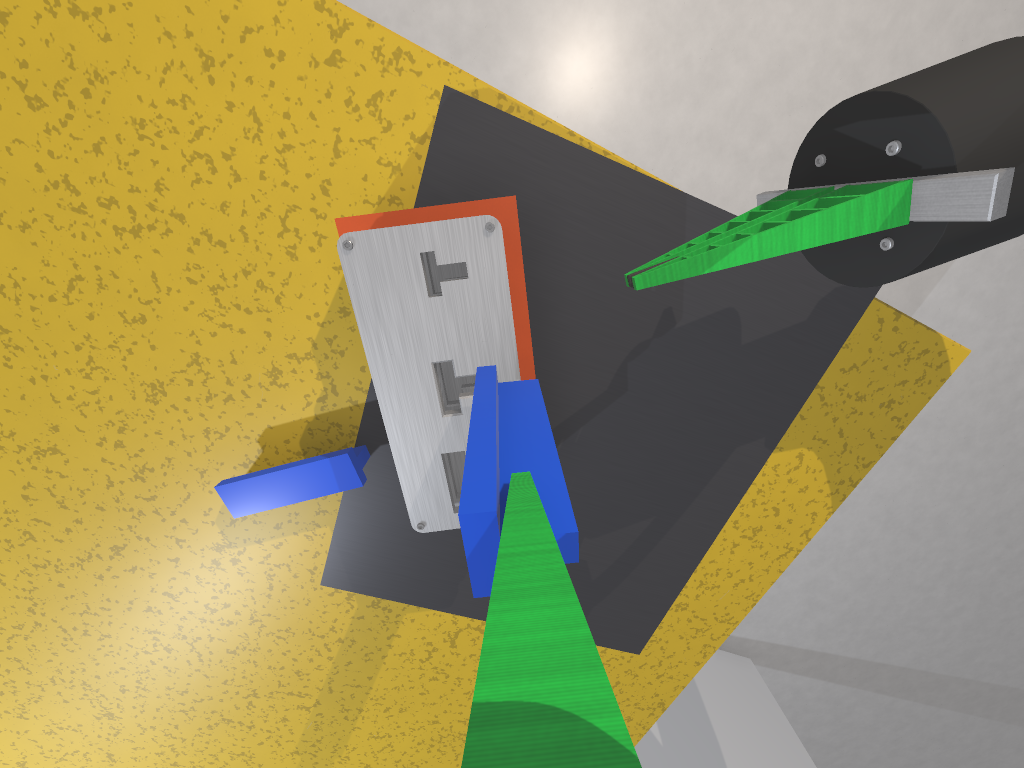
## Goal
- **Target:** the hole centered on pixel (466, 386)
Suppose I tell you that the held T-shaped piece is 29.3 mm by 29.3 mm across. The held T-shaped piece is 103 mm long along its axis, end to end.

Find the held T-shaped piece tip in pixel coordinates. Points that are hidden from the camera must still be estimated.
[509, 391]

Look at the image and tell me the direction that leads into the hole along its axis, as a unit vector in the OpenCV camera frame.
[-0.05, -0.35, 0.93]

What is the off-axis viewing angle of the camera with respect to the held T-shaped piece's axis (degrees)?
24°

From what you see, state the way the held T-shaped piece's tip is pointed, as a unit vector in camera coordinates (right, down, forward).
[-0.05, -0.41, 0.91]

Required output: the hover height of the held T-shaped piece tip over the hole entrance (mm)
13.8 mm

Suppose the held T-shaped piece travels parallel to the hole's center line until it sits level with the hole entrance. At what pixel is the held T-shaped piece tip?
[509, 382]

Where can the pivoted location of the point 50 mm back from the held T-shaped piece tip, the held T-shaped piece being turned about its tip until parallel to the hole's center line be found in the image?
[513, 437]

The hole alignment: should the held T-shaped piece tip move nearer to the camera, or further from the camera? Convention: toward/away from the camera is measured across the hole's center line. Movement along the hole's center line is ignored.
further

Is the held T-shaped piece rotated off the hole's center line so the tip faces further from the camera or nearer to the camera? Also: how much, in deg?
nearer, 3°

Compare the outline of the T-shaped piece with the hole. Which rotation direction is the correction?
Counterclockwise

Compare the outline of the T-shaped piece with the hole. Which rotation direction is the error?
Clockwise
